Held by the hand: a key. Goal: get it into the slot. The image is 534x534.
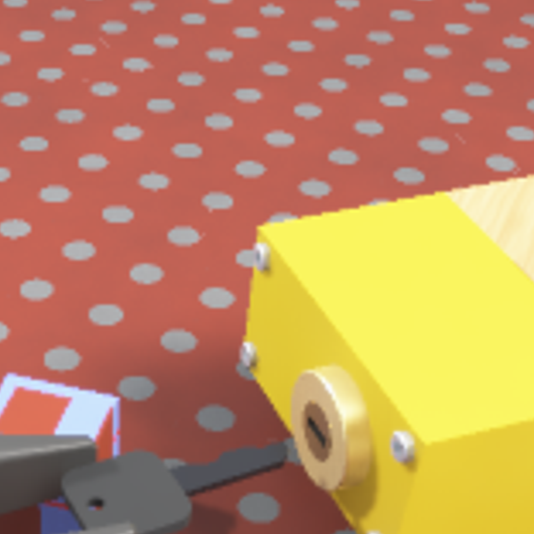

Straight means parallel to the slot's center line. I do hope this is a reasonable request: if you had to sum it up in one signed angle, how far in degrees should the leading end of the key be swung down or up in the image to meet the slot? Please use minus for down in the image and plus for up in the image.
-4°
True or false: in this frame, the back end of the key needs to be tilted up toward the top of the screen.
True
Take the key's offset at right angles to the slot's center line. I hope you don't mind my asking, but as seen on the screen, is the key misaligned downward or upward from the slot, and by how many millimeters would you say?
Downward, 2.2 mm
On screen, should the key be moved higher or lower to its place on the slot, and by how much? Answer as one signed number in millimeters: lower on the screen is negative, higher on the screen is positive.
+2.2 mm
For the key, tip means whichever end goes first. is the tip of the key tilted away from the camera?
yes
